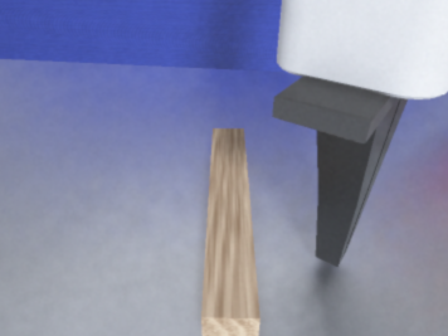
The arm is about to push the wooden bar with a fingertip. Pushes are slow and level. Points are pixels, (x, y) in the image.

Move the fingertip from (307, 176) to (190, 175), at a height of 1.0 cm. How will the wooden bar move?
It slides, and turns counterclockwise by about 30° (seen from above).
